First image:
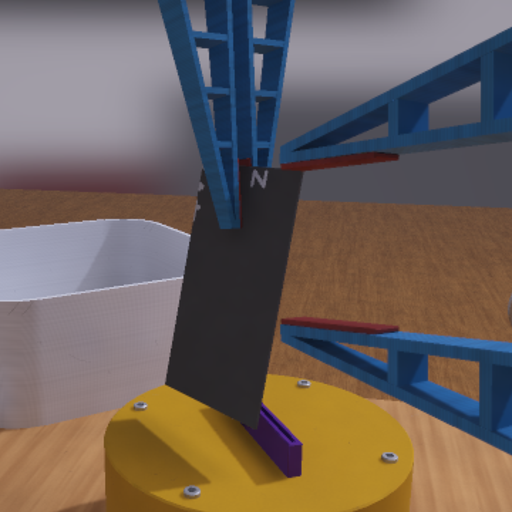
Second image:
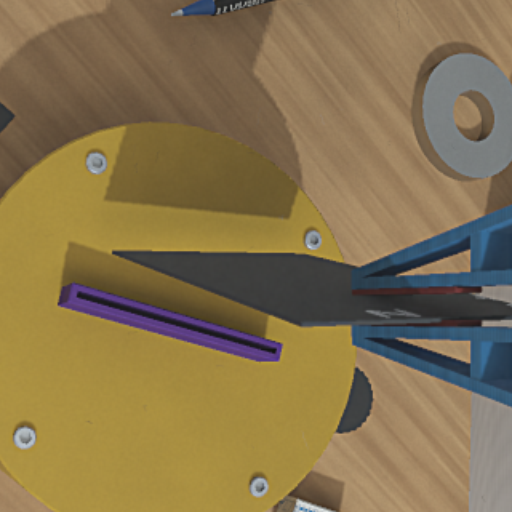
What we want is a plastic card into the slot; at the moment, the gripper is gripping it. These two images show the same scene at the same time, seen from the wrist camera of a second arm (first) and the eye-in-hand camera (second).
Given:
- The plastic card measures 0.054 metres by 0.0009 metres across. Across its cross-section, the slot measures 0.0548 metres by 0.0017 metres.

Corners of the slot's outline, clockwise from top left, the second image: [80, 291], [274, 347], [273, 353], [78, 298]
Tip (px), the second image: [213, 253]
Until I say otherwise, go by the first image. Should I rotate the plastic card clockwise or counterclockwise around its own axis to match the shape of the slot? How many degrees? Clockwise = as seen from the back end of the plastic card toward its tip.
16 degrees clockwise
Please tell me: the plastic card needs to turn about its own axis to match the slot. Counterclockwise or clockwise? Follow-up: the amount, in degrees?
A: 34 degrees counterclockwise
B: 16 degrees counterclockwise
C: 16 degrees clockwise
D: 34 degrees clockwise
C
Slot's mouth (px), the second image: [181, 324]
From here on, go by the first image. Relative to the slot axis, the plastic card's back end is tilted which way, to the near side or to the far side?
Far side
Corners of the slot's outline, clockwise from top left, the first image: [231, 379], [235, 378], [295, 440], [290, 441]
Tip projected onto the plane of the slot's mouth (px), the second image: [210, 254]
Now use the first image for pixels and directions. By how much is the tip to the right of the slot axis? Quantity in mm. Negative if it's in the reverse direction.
-19.1
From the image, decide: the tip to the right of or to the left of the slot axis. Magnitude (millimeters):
19.1 mm left
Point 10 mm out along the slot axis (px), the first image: [261, 381]
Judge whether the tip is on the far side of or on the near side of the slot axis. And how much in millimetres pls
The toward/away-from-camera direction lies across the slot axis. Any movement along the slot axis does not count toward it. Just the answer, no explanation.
4.4 mm to the near side
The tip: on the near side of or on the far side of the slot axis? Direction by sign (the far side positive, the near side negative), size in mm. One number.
-4.4
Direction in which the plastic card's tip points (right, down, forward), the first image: [-0.17, 0.98, 0.06]
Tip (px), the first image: [207, 405]
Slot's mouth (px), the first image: [260, 406]
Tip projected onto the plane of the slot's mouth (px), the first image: [207, 410]
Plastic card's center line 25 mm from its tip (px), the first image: [219, 337]
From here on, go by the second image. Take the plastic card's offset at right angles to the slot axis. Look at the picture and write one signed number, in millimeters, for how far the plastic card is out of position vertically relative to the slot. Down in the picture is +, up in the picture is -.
-15.5 mm
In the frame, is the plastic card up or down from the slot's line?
It's up from the line in the frame.
